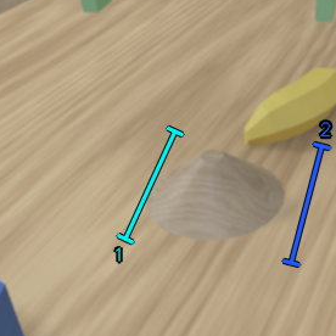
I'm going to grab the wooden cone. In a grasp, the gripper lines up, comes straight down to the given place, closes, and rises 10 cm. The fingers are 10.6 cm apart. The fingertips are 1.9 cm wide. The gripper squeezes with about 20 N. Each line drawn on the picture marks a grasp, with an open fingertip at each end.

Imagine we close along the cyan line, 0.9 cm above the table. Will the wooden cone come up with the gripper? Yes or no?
No
